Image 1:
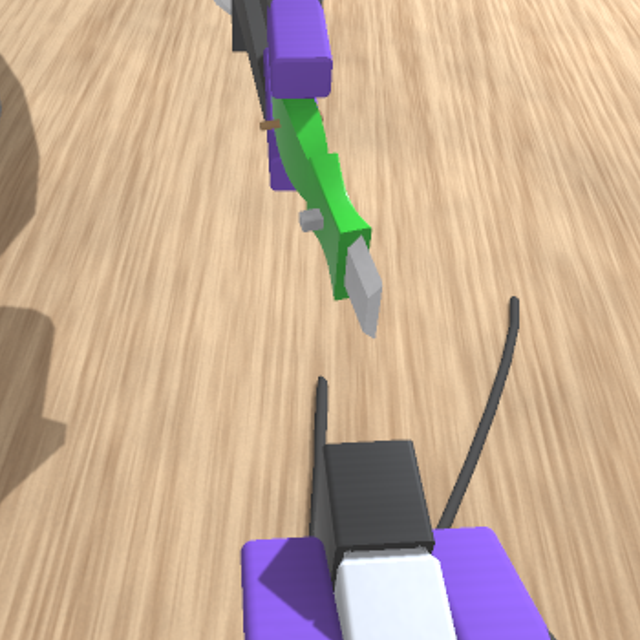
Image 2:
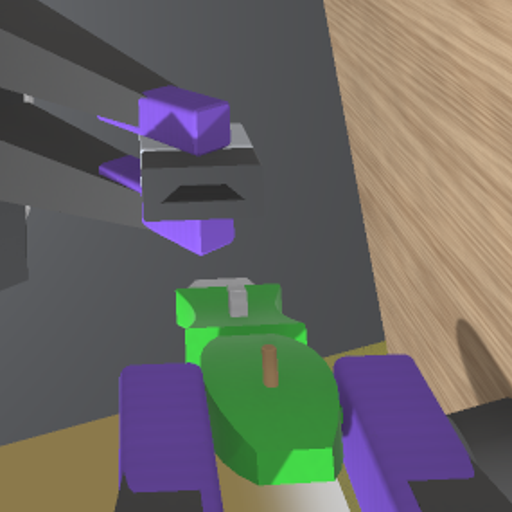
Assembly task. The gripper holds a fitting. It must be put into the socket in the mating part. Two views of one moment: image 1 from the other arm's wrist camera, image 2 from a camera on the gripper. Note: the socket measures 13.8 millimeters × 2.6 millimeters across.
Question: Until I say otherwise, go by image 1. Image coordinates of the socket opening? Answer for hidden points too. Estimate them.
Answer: [360, 489]
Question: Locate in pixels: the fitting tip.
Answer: [372, 314]
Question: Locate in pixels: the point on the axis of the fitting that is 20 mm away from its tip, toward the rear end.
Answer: [323, 194]
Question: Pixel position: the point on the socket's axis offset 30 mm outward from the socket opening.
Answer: [321, 247]
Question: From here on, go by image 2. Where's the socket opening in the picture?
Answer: [203, 193]
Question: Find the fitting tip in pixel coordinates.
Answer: [221, 285]
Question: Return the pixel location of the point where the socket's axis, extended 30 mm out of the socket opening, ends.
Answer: [227, 285]
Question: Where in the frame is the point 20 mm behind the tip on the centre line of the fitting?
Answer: [244, 343]
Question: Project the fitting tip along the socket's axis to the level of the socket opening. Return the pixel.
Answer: [206, 223]
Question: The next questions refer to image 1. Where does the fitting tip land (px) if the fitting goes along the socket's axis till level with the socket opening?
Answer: [408, 488]
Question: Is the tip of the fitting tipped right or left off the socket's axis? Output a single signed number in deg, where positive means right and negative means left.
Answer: 10
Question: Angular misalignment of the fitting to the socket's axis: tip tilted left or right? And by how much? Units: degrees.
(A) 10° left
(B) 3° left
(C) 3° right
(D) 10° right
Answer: D
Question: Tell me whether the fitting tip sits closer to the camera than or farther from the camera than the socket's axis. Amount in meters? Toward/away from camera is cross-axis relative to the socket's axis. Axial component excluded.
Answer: 0.0012 m farther
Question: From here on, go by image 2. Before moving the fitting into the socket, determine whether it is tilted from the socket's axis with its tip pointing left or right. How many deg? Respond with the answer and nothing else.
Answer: 3° left
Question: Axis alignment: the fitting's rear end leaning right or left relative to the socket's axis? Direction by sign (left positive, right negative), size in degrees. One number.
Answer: -3
